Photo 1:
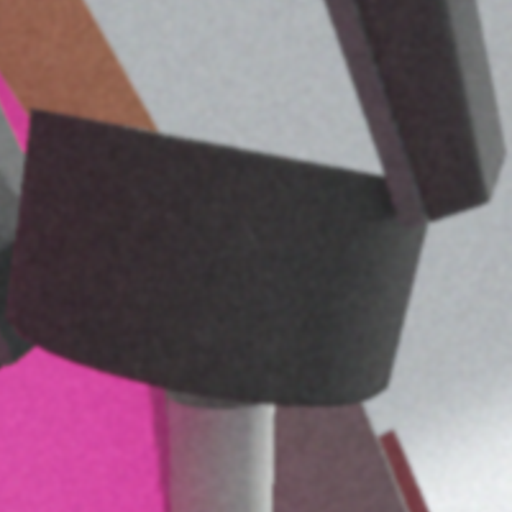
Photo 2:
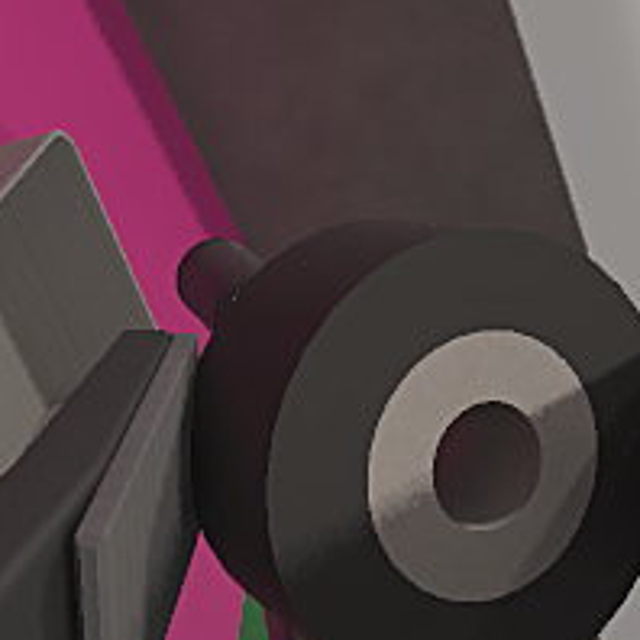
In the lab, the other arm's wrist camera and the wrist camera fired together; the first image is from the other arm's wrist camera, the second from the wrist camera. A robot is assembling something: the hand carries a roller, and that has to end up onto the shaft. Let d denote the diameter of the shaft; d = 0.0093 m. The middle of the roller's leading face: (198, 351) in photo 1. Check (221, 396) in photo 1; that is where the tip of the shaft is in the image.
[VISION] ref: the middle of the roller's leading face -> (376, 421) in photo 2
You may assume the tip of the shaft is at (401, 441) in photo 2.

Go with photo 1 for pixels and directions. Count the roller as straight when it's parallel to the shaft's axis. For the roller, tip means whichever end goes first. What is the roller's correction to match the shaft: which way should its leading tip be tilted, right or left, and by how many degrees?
Right, 10 degrees

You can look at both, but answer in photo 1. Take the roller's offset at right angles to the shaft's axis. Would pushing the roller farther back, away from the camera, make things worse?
Yes
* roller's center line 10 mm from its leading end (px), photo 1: (218, 242)
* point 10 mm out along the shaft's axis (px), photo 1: (221, 282)
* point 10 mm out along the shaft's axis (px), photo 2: (440, 475)
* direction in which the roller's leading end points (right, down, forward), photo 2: [-0.48, -0.01, 0.88]
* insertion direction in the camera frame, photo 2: [-0.33, -0.08, 0.94]
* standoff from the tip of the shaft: 3.2 mm
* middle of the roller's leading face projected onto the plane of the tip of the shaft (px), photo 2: (365, 411)
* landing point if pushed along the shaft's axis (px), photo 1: (199, 385)

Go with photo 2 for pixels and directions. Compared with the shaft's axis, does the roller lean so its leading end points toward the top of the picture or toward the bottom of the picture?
down

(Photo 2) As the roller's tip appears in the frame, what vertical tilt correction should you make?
Tip tilted up
